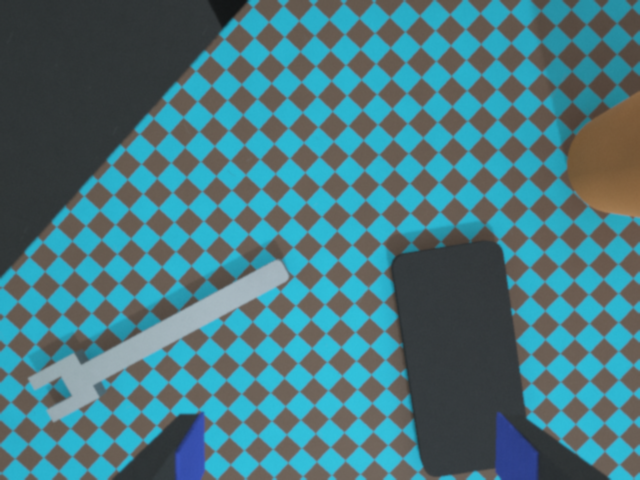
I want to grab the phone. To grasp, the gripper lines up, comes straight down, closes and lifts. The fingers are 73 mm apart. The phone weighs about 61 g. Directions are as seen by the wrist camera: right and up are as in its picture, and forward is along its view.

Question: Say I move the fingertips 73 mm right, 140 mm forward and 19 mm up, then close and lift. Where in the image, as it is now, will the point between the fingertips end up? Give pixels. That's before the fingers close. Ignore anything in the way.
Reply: (452, 291)

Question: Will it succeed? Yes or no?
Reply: Yes

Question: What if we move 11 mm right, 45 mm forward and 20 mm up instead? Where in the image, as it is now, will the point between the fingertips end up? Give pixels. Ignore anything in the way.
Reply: (370, 322)

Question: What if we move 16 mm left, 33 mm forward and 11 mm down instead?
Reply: (295, 422)

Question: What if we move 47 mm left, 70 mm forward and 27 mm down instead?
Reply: (229, 421)
